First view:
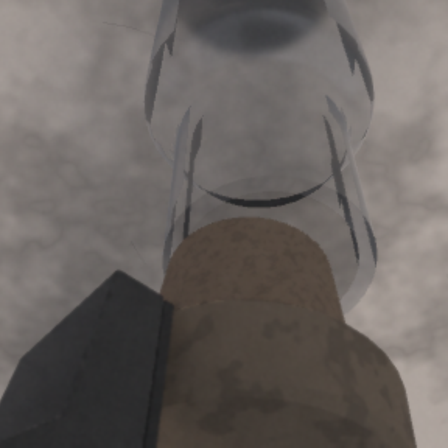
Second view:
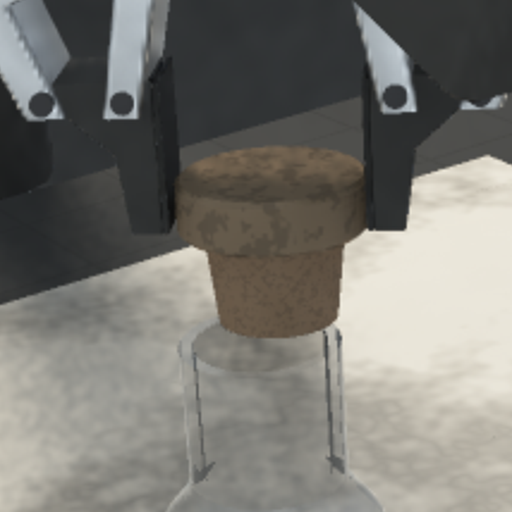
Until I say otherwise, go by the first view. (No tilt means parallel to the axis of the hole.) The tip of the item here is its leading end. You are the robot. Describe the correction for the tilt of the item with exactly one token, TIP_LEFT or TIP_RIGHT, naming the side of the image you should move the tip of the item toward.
TIP_LEFT
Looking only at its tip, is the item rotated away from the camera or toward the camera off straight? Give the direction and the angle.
Toward the camera, 2°
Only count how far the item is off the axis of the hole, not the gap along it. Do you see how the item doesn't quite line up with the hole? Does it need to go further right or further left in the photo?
It needs to go further right.
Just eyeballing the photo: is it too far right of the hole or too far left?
It's too far left.
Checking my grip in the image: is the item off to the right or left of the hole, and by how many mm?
Left, 3 mm
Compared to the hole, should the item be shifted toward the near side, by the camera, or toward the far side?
Toward the far side, 3 mm.
